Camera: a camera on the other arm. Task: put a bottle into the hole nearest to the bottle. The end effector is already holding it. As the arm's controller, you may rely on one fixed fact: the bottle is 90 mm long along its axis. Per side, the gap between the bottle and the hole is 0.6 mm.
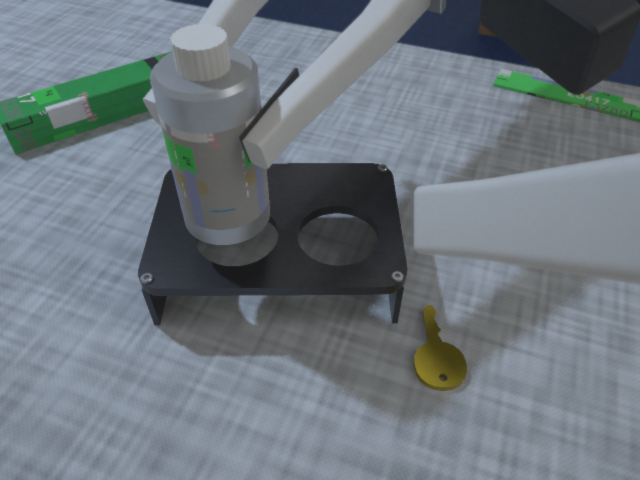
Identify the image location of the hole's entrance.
(237, 234)
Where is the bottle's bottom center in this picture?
(228, 216)
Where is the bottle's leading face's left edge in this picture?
(189, 222)
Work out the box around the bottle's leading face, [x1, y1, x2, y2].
[189, 191, 266, 244]
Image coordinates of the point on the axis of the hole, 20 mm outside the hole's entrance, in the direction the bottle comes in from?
(232, 205)
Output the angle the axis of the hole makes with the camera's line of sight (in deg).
44°
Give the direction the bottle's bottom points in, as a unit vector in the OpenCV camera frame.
[-0.01, 0.69, 0.72]
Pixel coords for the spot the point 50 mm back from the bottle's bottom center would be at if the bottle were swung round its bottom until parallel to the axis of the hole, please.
(213, 129)
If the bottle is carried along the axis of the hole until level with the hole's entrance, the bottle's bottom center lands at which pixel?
(231, 240)
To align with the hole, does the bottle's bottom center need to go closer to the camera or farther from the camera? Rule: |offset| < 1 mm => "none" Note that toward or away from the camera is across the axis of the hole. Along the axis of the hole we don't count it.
farther
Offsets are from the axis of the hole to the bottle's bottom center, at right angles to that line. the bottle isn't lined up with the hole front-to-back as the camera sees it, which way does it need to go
back, away from the camera
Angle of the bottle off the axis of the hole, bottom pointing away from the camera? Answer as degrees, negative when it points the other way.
0
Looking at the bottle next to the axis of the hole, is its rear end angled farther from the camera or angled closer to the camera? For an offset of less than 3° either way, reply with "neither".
neither
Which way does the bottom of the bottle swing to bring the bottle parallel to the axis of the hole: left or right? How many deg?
0°
